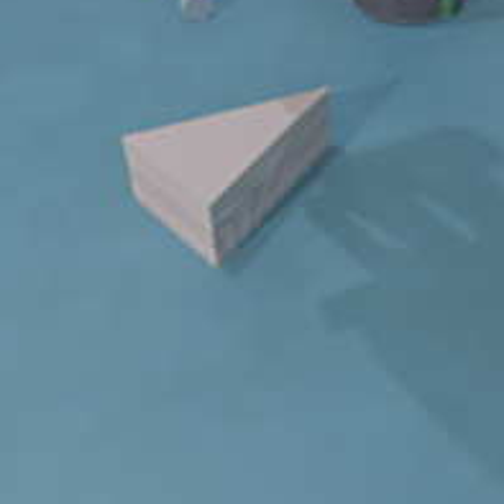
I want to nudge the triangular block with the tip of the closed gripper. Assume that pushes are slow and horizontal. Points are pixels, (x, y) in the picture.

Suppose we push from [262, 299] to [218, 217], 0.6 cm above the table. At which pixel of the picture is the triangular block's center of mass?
[227, 170]

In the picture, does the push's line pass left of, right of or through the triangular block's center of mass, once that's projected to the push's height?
Left of it

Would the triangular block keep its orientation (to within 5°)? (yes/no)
no
